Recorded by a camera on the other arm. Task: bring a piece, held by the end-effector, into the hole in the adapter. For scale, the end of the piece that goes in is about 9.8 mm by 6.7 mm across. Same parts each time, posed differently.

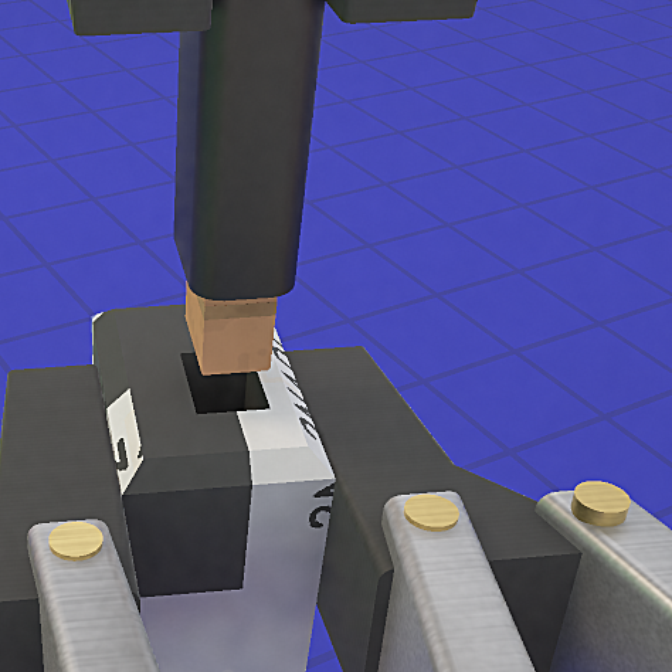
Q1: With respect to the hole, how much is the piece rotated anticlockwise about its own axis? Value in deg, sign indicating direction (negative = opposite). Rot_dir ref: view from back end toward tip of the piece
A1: 0.0
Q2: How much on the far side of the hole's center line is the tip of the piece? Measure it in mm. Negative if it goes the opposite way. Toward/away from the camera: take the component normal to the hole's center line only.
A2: 0
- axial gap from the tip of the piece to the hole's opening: 4 mm

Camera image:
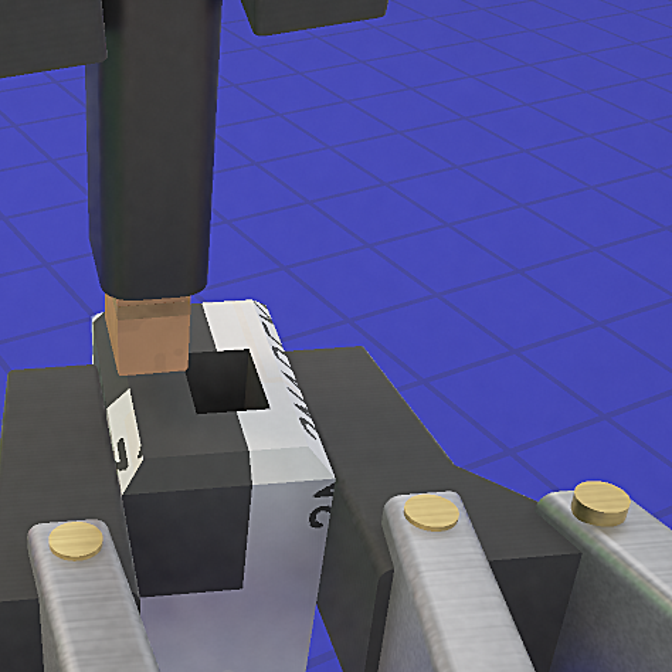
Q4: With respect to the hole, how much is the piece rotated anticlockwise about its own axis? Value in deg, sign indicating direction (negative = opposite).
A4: 1.4
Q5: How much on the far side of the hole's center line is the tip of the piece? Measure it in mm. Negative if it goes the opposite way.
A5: -1
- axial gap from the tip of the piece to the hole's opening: 5 mm

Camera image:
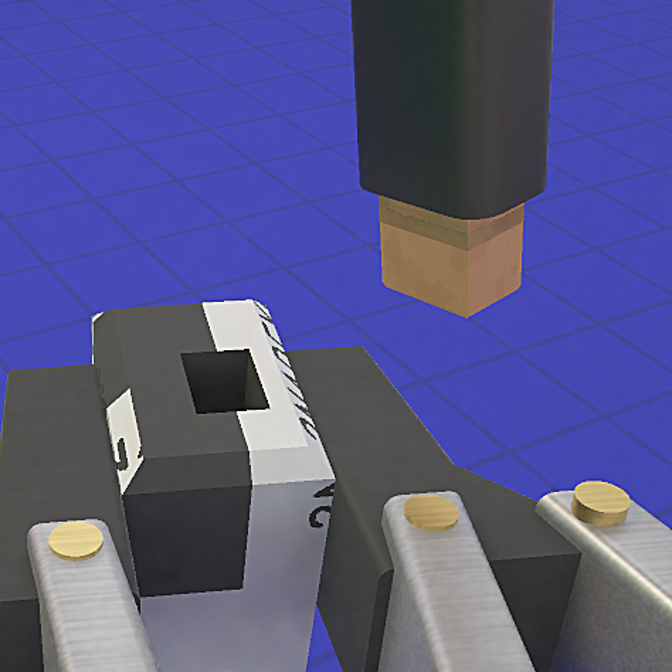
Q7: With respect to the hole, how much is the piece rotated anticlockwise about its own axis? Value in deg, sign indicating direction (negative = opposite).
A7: 28.4
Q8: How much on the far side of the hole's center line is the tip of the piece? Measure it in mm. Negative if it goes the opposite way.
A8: -2
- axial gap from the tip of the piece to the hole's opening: 14 mm

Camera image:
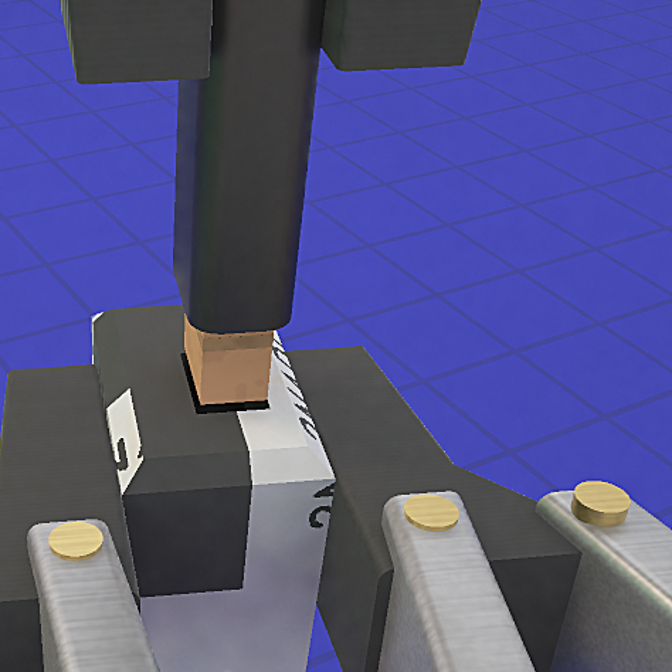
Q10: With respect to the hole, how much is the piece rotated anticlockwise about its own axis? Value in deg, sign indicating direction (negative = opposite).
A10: 0.0
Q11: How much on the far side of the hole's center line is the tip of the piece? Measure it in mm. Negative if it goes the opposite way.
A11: 0
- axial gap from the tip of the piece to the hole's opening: 1 mm

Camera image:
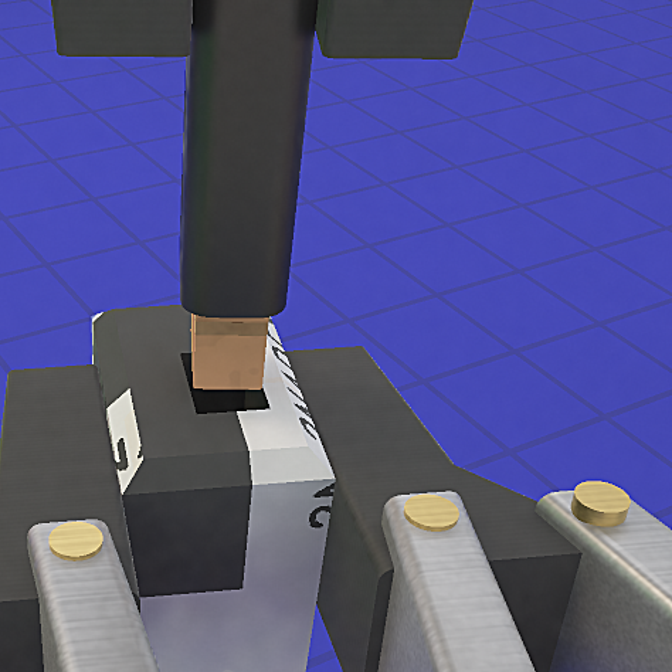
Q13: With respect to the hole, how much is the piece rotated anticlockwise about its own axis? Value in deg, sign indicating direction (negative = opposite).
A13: -8.2
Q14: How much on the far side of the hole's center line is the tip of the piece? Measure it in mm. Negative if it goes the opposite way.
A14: 0
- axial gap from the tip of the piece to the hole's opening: 2 mm

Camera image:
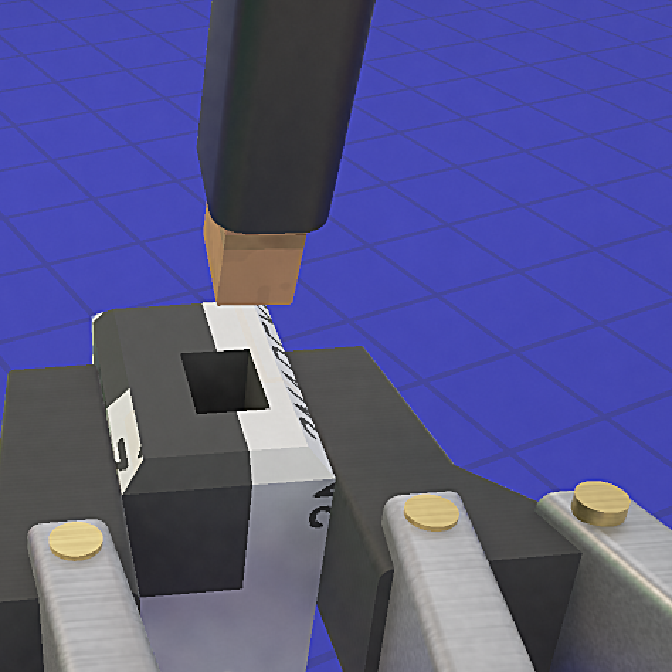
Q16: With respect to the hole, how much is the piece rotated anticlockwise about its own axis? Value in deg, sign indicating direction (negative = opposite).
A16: -2.4
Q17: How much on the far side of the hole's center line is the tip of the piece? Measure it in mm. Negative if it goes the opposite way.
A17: -4
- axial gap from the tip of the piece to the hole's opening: 15 mm

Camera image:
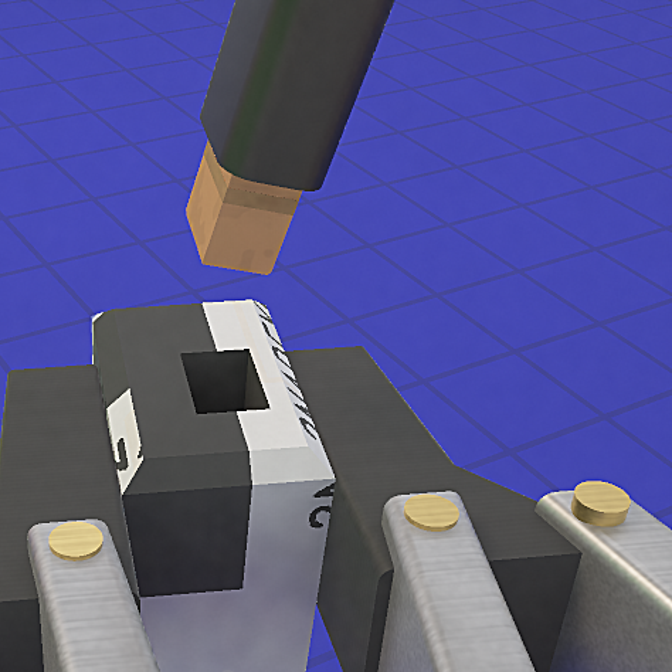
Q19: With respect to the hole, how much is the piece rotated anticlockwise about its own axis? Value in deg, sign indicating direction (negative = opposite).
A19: 0.0
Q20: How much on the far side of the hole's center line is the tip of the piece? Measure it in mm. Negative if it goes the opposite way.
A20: 2
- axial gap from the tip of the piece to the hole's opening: 14 mm
